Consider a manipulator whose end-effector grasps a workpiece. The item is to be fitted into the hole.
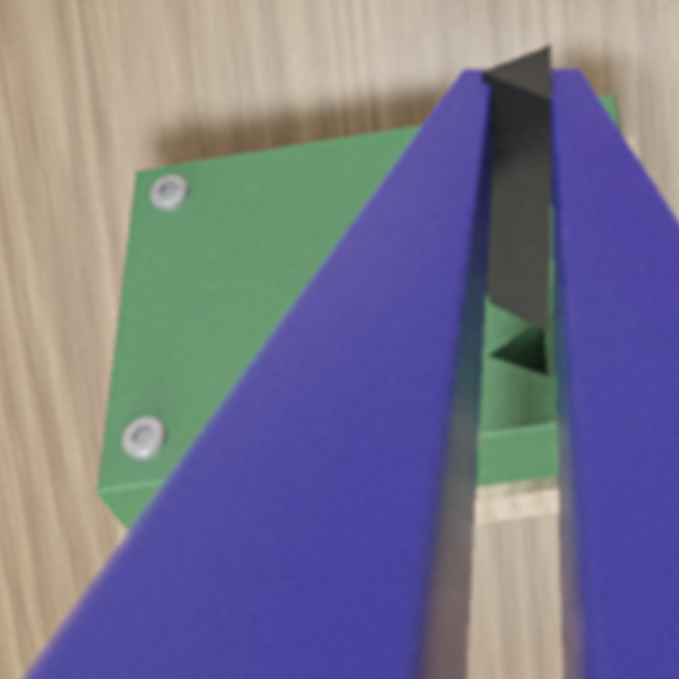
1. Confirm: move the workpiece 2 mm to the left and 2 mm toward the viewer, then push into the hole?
No. That move goes the wrong way. Tilt the workpiece's tail end 10.0° to the left and 2.9° toward the viewer, pivoting on its tip. Twist it 3.8° anticlockwise, as seen from its tail end. Move the workpiece 2 mm to the left and 2 mm away from the viewer. Then push it straight in.
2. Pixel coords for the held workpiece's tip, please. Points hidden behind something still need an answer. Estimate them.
(528, 303)
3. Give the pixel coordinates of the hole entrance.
(526, 349)
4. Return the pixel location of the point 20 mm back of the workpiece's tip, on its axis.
(528, 176)
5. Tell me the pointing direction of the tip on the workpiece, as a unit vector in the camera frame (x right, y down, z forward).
[0.00, 0.71, 0.70]
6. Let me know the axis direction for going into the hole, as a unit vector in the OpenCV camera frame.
[0.16, 0.64, 0.75]
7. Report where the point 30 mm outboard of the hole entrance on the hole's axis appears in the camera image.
(478, 191)
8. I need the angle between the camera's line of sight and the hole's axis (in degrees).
32.6
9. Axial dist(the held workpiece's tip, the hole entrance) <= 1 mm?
No
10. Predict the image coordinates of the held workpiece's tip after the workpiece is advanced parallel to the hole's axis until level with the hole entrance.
(544, 358)
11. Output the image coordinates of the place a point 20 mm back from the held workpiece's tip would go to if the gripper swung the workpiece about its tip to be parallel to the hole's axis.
(496, 192)
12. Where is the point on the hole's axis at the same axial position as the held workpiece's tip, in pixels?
(509, 295)
